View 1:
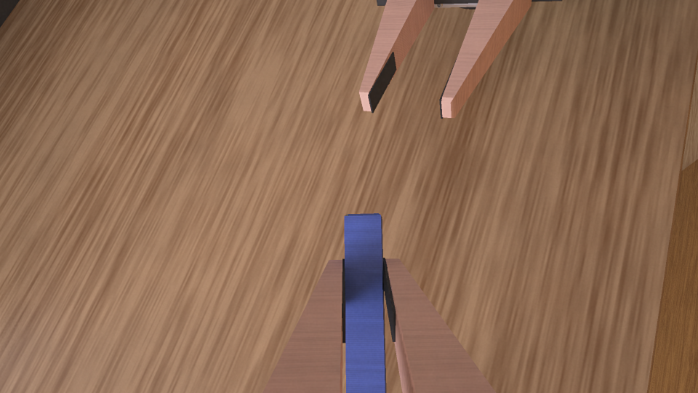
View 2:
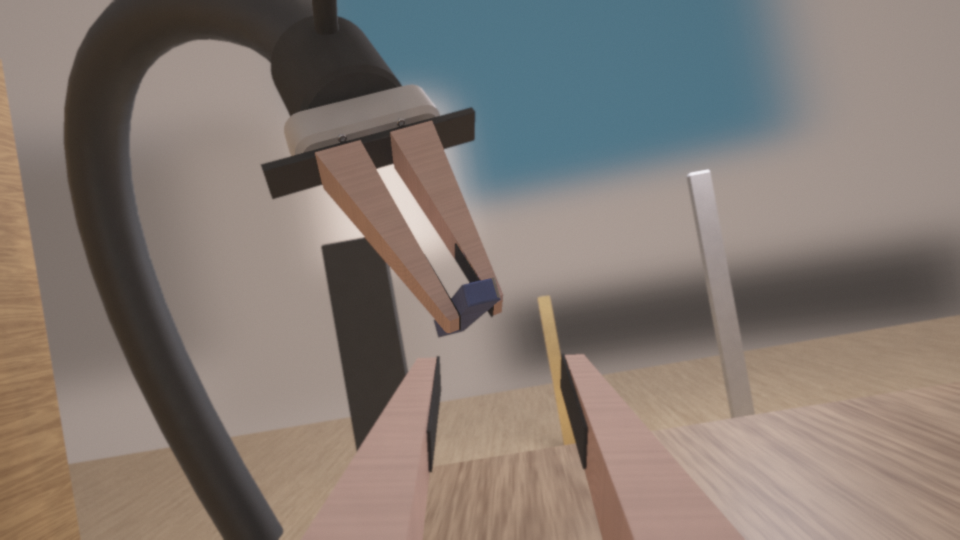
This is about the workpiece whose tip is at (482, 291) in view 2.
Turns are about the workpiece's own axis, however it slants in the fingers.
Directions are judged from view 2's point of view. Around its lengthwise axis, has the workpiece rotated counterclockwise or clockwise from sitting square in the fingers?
Clockwise
